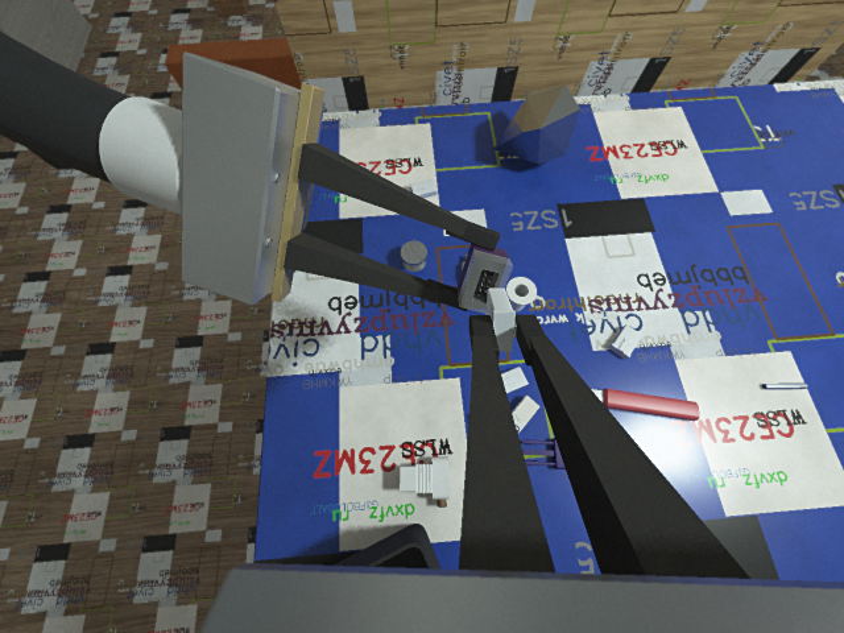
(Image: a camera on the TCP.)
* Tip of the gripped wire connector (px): [495, 304]
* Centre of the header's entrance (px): [485, 287]
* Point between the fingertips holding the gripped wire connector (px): [501, 322]
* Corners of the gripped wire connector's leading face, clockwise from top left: [487, 288], [505, 287], [502, 320], [485, 320]
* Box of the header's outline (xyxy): [471, 269, 499, 304]
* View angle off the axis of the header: 24.0°
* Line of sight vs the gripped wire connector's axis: 27.1°
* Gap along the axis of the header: 13 mm
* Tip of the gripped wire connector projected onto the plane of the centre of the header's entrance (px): [492, 293]
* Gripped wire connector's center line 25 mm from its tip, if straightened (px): [502, 329]
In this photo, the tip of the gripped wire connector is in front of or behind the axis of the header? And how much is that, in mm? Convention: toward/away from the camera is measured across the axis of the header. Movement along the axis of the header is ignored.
Behind, 5 mm
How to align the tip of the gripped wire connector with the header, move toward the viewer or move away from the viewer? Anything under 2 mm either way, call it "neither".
Toward
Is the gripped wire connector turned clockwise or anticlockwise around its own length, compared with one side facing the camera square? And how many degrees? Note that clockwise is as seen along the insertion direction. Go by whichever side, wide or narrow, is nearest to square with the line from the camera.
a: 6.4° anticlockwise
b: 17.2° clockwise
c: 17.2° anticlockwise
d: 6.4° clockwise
b
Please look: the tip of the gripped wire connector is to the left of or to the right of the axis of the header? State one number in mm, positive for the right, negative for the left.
2
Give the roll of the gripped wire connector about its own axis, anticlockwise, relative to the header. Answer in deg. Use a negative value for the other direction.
16.0
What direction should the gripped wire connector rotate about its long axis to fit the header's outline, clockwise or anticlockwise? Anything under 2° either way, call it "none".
Clockwise
